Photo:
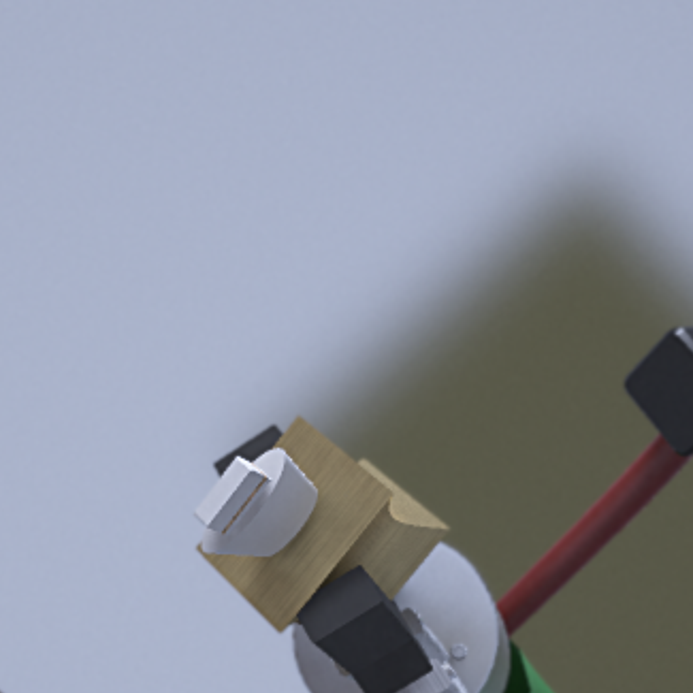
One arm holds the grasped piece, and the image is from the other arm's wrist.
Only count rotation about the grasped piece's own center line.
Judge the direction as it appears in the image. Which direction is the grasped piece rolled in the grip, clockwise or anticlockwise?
anticlockwise
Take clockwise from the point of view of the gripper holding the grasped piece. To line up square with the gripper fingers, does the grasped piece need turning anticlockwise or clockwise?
anticlockwise
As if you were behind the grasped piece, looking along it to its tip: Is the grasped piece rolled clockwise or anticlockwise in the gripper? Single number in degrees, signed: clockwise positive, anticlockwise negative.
16
